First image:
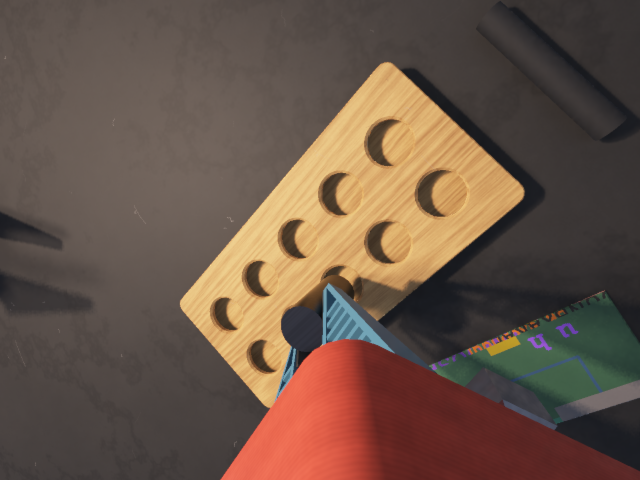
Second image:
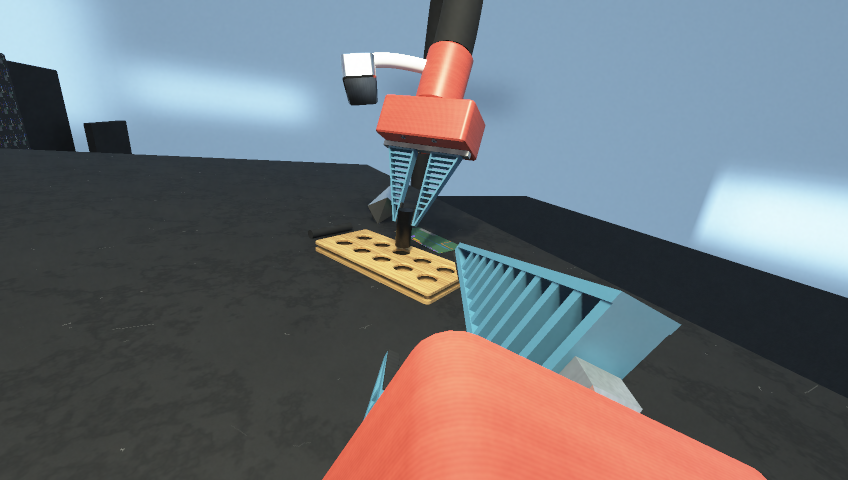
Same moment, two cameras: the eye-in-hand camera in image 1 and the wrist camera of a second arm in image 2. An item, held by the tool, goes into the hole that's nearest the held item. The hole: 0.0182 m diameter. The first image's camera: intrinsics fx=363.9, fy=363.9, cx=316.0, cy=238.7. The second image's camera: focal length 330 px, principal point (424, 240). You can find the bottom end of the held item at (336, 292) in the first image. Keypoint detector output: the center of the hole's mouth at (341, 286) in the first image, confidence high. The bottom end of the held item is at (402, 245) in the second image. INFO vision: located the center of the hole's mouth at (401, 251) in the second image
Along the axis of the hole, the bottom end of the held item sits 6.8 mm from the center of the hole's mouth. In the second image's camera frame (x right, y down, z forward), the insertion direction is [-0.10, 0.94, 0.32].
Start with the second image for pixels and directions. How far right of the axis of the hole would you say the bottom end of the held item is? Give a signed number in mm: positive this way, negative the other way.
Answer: 0.8
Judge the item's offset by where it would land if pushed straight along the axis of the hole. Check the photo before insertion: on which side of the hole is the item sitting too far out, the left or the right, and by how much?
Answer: The right, 0.8 mm
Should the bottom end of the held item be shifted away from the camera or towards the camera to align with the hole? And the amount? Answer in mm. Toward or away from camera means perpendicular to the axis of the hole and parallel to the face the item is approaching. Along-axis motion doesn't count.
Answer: away, 0.4 mm
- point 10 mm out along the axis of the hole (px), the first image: (335, 293)
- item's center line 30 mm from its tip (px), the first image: (311, 319)
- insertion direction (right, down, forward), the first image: [0.33, -0.17, 0.93]
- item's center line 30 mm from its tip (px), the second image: (405, 217)
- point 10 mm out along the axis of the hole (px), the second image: (402, 242)
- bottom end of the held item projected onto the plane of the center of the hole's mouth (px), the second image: (402, 251)
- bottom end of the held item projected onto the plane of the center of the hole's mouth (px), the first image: (340, 288)
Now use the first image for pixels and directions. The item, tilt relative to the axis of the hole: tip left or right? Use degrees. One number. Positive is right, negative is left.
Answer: 0
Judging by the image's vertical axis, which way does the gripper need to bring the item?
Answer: Up
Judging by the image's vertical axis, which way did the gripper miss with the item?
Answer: Down
